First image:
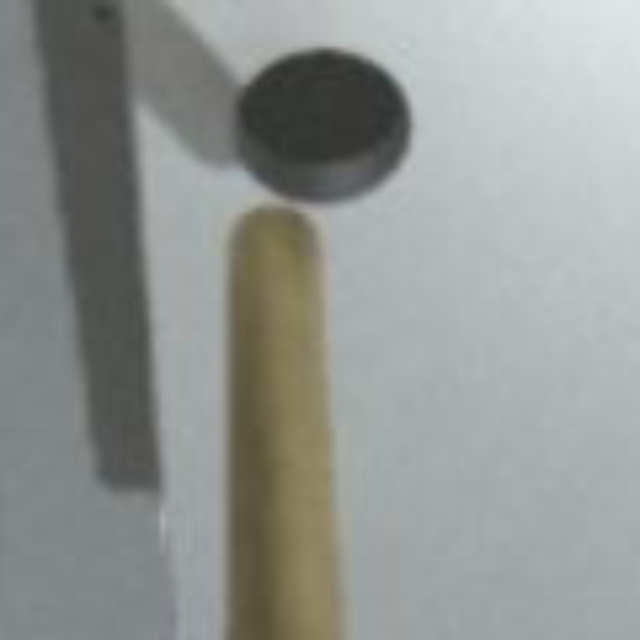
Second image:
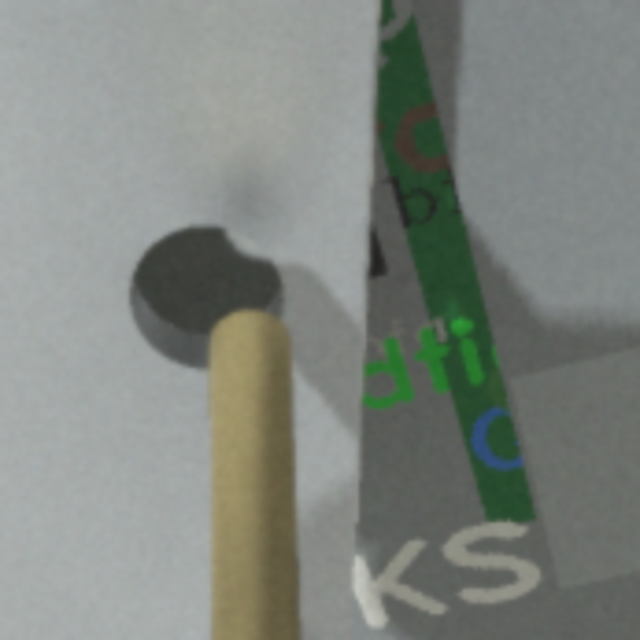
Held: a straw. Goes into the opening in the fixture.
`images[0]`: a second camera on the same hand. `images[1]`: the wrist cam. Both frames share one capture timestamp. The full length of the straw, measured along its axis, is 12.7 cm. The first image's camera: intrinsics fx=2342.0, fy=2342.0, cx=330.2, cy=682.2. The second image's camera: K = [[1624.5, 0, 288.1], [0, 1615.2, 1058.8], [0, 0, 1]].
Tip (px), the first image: (274, 246)
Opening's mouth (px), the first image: (322, 129)
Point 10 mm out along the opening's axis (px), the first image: (325, 198)
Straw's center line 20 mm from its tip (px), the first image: (277, 373)
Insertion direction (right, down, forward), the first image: [-0.03, -0.72, 0.69]
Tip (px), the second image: (250, 344)
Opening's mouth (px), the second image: (207, 300)
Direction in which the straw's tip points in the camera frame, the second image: [-0.02, -0.91, 0.42]
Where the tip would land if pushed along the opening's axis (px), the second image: (249, 269)
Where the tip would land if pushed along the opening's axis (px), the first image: (271, 162)
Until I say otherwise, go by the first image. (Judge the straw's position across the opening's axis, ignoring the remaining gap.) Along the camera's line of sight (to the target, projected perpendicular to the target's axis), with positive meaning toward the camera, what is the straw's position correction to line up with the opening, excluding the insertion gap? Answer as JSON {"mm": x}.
{"mm": 3.0}
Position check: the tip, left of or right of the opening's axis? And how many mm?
4.3 mm left
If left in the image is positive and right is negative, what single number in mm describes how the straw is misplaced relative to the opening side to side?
+4.3 mm
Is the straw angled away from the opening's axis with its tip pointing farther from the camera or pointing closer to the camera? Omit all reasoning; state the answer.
Farther
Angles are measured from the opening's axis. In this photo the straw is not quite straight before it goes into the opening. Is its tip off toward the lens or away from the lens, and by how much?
Away from the lens, 8°
